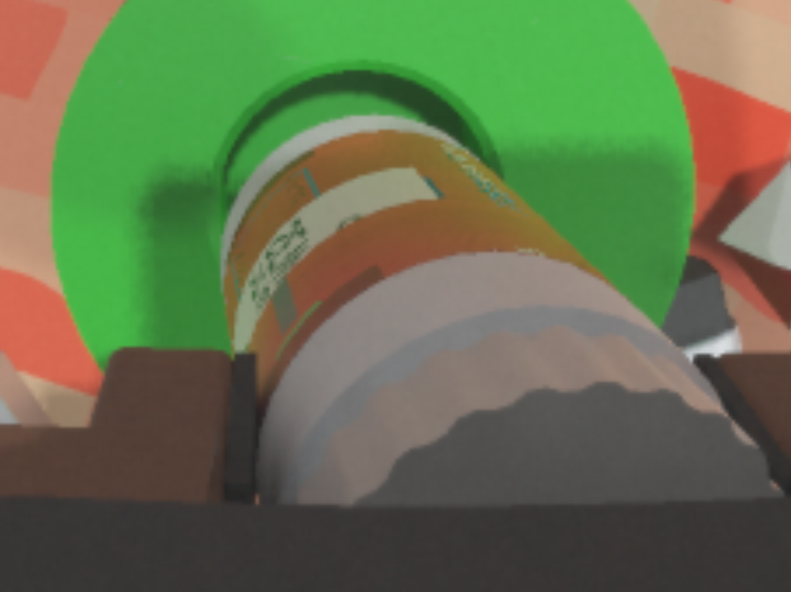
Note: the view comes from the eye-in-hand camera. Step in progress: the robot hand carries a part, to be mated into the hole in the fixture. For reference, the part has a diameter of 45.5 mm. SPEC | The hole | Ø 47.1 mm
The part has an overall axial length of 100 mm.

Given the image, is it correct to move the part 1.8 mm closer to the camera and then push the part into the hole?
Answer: Not yet. Tilt the part's tail end 5 degrees left, pivoting on its leading end. Then make that move, and slide it straight in.
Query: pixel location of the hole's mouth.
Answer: (357, 209)
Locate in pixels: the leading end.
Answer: (366, 256)
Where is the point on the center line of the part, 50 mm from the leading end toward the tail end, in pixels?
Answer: (434, 384)
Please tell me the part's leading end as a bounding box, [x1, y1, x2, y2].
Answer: [232, 125, 495, 379]
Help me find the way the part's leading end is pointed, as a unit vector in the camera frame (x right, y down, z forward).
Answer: [-0.07, -0.24, 0.97]
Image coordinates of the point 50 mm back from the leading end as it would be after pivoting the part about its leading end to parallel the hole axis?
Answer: (401, 398)
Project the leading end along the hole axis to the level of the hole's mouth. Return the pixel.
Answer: (356, 219)
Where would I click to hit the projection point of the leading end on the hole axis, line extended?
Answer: (366, 245)
